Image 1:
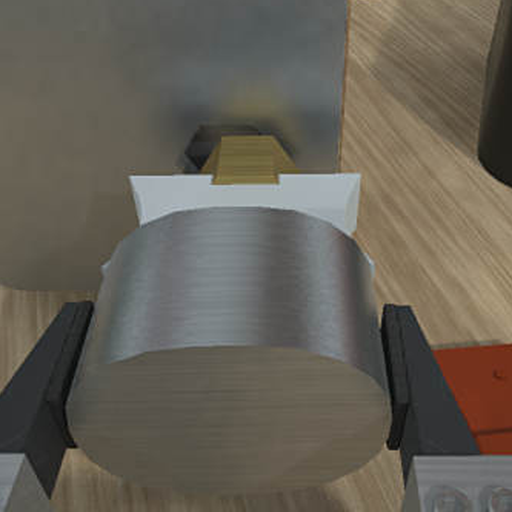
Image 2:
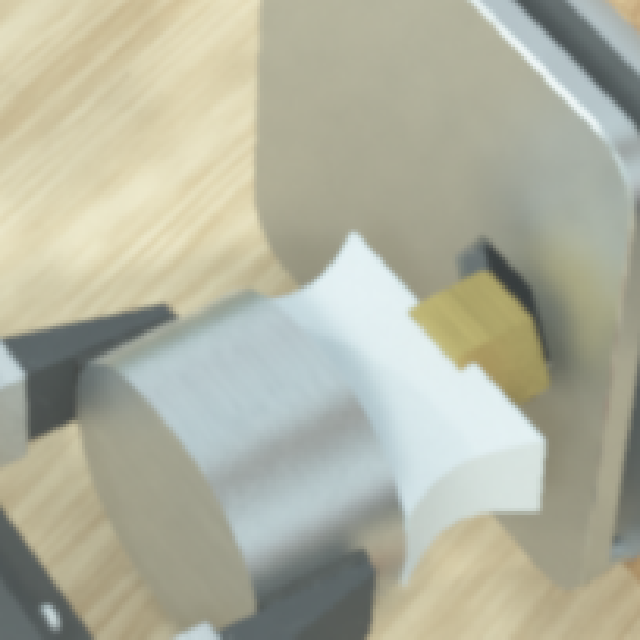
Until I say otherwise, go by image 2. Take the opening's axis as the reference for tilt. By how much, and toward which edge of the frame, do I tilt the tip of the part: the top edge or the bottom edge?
2° toward the bottom edge
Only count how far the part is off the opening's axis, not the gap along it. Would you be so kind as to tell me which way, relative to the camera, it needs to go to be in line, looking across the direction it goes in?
Away from the camera
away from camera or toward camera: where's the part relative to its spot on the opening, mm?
toward camera, 5 mm
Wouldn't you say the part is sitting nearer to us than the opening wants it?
Yes
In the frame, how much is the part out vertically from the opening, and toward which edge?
4 mm, toward the bottom edge
